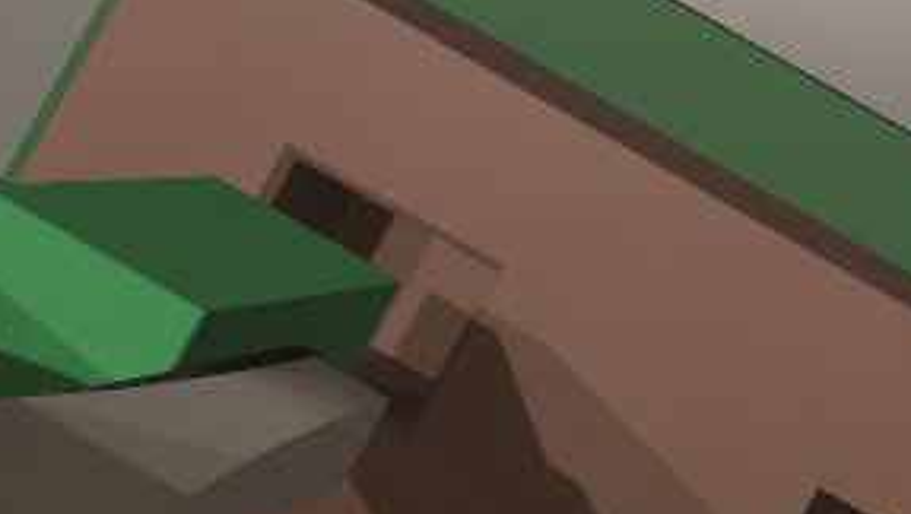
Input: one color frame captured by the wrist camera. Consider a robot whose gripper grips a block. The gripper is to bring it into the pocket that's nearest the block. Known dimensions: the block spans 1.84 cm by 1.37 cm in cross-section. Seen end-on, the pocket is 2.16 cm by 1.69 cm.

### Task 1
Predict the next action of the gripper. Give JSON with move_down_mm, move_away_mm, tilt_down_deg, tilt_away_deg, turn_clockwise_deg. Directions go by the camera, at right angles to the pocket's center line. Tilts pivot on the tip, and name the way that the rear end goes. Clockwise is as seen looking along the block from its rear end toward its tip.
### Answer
{"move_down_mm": 0.6, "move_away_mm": 0.5, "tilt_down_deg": 0, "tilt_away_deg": 0, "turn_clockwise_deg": 0}
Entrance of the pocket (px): [347, 293]
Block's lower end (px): [271, 298]
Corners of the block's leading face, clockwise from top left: [218, 176], [403, 281], [325, 419], [140, 314]
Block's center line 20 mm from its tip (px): [134, 318]
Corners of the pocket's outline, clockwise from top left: [291, 157], [492, 271], [403, 429], [202, 315]
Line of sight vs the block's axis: 28°
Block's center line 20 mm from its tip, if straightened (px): [135, 318]
